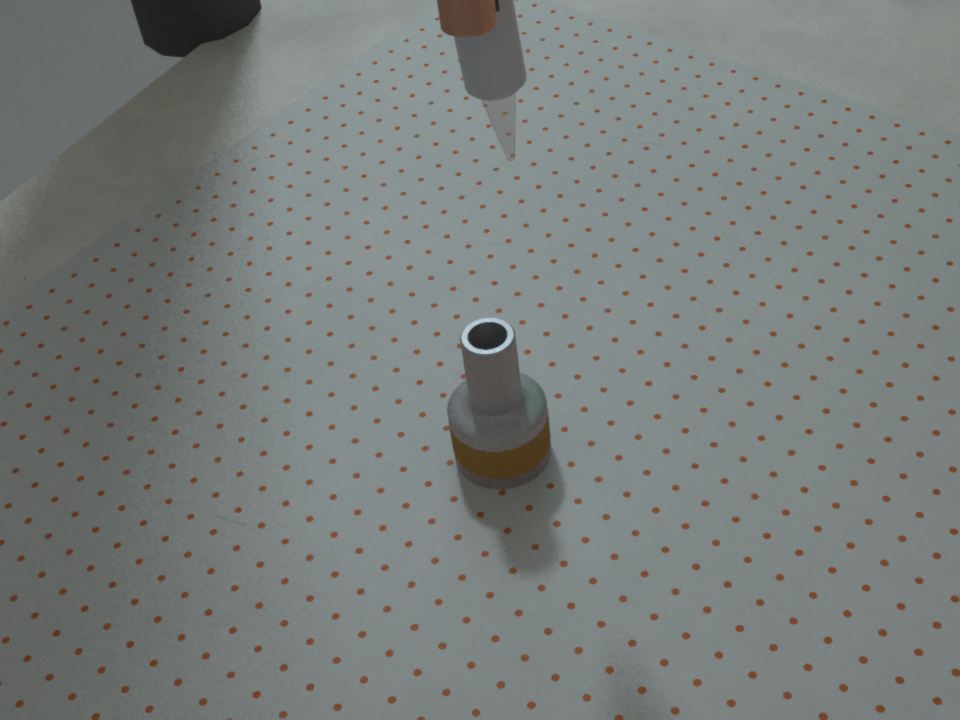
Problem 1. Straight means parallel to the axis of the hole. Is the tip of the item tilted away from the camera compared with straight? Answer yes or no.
yes
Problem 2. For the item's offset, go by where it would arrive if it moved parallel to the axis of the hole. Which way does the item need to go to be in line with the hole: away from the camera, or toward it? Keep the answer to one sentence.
It needs to go toward the camera.
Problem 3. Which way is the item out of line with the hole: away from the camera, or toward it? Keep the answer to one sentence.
It is out of line away from the camera.
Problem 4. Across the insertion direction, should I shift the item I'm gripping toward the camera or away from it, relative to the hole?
I should shift it toward the camera.
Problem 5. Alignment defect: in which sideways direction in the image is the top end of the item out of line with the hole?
Left
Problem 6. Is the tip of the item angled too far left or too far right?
Too far right
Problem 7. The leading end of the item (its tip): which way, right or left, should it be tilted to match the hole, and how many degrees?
Left, 4°
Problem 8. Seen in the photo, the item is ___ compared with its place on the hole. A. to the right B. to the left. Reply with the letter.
A
